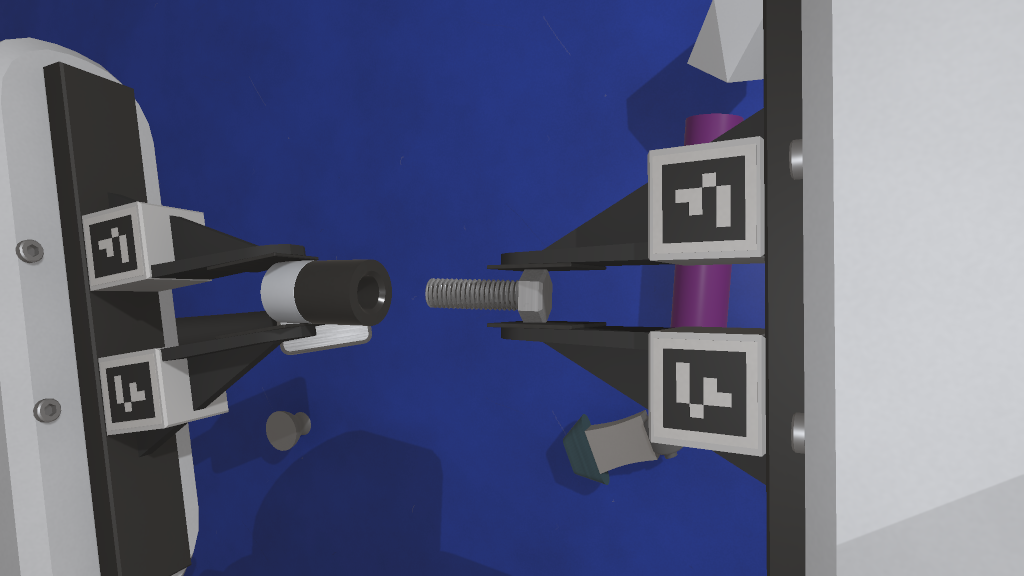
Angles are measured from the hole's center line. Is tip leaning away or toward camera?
toward
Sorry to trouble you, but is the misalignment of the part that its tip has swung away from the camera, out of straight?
No
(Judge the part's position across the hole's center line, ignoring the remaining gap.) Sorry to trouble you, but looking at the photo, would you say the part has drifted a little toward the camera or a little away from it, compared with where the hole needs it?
away
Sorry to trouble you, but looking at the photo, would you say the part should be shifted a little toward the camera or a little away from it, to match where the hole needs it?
toward
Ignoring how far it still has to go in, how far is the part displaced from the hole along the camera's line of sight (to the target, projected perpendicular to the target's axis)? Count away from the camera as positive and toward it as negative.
+1.7 mm
